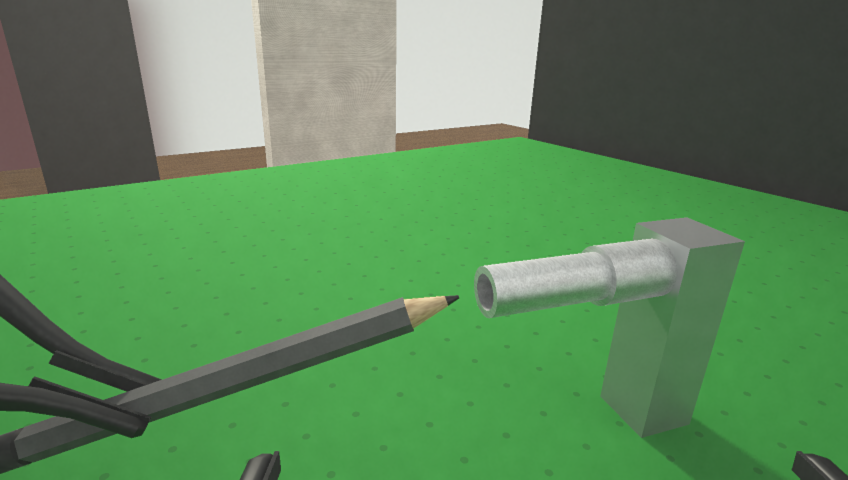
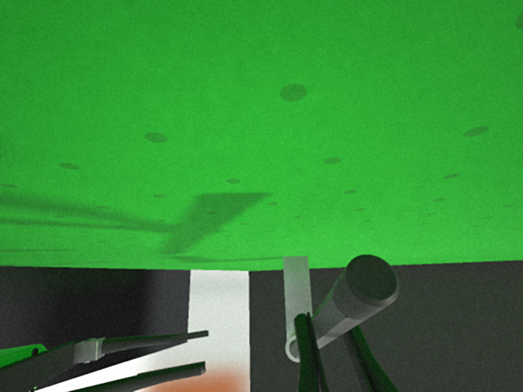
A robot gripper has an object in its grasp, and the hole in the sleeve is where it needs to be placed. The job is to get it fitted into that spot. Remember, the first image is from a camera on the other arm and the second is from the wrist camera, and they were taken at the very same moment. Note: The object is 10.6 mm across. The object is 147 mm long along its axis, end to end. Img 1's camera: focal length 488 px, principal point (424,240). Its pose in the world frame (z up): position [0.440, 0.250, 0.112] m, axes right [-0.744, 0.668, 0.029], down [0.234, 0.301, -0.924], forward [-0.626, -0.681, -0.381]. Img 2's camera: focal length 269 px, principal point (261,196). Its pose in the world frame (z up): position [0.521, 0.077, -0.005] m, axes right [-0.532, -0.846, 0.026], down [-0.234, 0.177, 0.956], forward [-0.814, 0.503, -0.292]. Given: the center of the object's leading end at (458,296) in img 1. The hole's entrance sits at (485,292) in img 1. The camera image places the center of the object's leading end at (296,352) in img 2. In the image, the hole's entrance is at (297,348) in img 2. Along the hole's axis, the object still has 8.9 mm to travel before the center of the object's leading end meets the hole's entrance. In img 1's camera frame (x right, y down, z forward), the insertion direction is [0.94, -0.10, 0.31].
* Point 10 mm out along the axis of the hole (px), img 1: (454,296)
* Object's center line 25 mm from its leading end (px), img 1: (379,324)
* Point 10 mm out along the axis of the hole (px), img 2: (296,352)
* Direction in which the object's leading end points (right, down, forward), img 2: [0.00, 0.58, 0.82]
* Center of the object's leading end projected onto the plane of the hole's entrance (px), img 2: (296,348)
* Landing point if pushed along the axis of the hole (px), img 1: (485,292)
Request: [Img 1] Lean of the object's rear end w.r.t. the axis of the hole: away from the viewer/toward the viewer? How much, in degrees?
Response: Away, 18 degrees
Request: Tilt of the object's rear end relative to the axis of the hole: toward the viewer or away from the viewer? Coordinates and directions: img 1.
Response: Away
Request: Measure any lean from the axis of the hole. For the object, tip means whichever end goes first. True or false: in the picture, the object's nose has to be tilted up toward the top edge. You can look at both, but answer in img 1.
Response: False
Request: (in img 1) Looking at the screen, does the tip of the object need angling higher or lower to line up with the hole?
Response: Lower
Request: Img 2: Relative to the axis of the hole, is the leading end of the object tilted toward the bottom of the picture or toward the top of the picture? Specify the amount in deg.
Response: Down, 18 degrees
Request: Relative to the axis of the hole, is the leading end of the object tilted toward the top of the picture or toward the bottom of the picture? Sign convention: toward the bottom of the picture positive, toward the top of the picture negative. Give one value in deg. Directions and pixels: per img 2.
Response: 18
